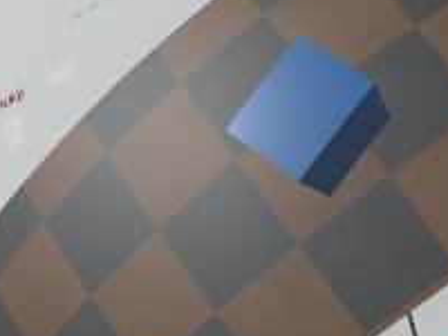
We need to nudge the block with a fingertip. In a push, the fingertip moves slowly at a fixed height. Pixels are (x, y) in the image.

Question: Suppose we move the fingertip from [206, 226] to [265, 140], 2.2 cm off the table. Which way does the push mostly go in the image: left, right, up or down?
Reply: up

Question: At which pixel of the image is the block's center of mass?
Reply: [315, 122]

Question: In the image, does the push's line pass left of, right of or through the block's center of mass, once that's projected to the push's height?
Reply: Left of it

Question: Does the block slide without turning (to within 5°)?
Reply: No
